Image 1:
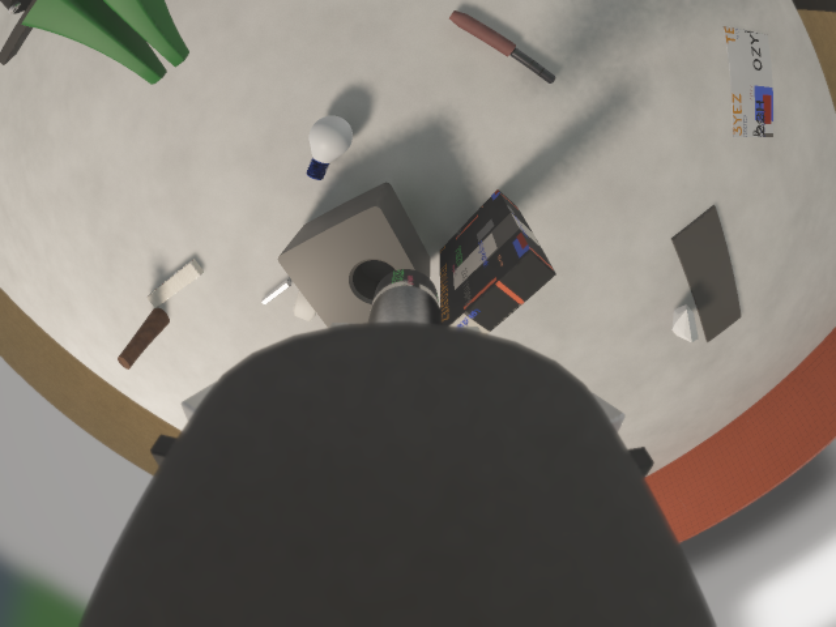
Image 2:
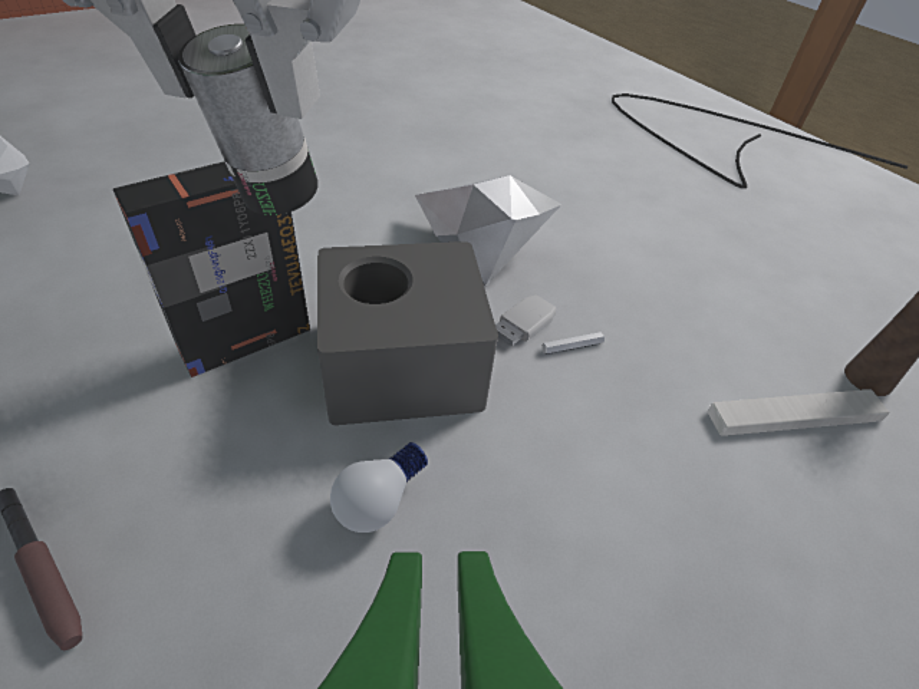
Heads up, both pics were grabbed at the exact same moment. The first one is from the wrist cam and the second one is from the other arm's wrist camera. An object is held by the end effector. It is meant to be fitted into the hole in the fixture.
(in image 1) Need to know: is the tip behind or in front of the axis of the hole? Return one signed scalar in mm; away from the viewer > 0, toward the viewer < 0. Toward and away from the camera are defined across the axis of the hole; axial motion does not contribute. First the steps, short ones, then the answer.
Image 1: tip at (406, 298), hole at (375, 282)
Image 2: tip at (280, 189), hole at (375, 279)
Let g be the gap along the axis, d the offset away from image 1's camera, and s the offset to the right in image 1
s ≈ 16.1 mm
In image 1 it looks 3.0 mm out along the axis: 0.55 g + 0.84 d - 0.06 s = 3.0
In image 2 it looks 31.5 mm out along the axis: 0.76 g + 0.52 d + 0.38 s = 31.5
Solving: g = 54.6 mm, d = -31.1 mm
So: -31.1
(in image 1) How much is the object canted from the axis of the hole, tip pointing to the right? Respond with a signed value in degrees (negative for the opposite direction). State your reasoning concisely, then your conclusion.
Tip at (406, 298)
10 mm back along its center line: (405, 309)
If it were straight, that would be at (404, 313)
The difference has a component of 0.5 px to the right
At about 2.59 px/mm, that's 0.5 / 2.59 = 0.2 mm
Its tail end leans asin(0.2 / 10) = 1° that way, so its tip points to the left
So: -1
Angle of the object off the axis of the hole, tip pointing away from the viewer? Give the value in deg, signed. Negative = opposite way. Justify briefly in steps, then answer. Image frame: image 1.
Tip at (406, 298)
10 mm back along its center line: (405, 309)
If it were straight, that would be at (404, 313)
The difference has a component of 4.2 px toward the viewer
At about 2.09 px/mm, that's 4.2 / 2.09 = 2.0 mm
Its tail end leans asin(2.0 / 10) = 12° that way, so its tip points away from the viewer
So: +12
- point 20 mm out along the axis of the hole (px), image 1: (370, 302)
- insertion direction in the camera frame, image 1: [0.04, -0.60, 0.80]
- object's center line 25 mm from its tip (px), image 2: (256, 126)
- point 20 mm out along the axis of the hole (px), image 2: (374, 241)
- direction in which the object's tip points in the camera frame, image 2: [0.05, 0.57, 0.82]
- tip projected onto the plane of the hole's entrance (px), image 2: (300, 304)
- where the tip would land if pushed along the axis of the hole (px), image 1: (413, 242)
